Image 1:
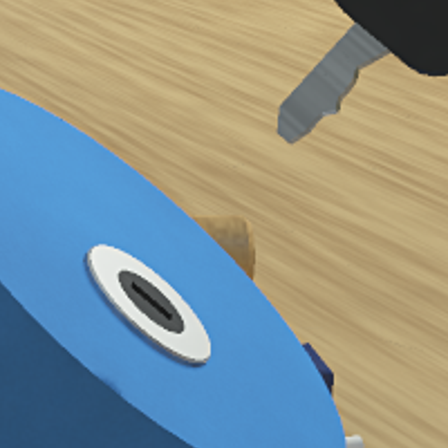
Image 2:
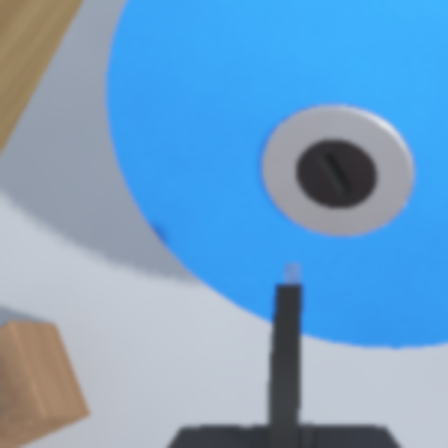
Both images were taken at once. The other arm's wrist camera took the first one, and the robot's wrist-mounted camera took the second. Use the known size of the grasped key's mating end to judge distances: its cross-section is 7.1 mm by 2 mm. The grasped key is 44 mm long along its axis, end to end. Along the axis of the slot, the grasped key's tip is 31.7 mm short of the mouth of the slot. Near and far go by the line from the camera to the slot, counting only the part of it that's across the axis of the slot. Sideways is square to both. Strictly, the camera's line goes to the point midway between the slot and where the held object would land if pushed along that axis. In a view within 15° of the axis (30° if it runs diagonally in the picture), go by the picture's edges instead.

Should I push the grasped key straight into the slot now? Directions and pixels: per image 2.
Not yet. Tilt the grasped key's back end 8 degrees left and 7 degrees away from the camera, pivoting on its tip. Turn it 29 degrees counterclockwise, as seen from its back end. Move the grasped key 0.15 cm right and 0.19 cm away from the camera. Then guide it straight in.
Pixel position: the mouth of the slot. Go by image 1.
(151,301)
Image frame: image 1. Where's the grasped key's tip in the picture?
(284,138)
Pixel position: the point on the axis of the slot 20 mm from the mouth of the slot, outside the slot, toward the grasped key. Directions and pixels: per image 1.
(241,207)
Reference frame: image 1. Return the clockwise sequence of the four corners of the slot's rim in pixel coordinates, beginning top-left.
(132,281), (172,315), (170,321), (130,287)
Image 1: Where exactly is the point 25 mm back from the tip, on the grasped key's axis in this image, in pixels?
(405,5)
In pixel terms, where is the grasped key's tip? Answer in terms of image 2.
(292,274)
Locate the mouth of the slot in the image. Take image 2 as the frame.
(336,174)
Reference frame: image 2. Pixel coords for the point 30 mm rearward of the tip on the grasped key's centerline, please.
(286,405)
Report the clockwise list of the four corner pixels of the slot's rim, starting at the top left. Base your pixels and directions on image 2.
(316,157), (332,151), (355,190), (340,196)
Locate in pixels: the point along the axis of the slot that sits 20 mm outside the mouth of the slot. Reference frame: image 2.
(315,241)
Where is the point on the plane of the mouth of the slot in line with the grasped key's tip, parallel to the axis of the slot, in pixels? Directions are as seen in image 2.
(330,162)
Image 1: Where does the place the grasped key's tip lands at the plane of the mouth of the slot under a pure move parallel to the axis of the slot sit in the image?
(139,290)
